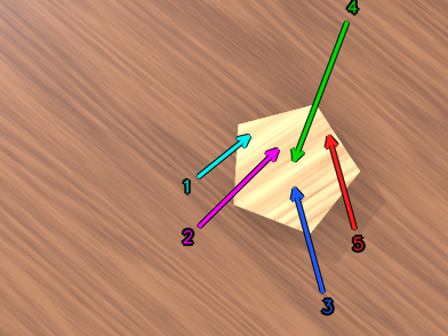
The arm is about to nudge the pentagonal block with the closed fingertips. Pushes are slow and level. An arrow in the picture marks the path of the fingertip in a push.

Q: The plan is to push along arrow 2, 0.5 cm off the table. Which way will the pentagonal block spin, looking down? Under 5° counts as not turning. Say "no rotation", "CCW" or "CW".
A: CW
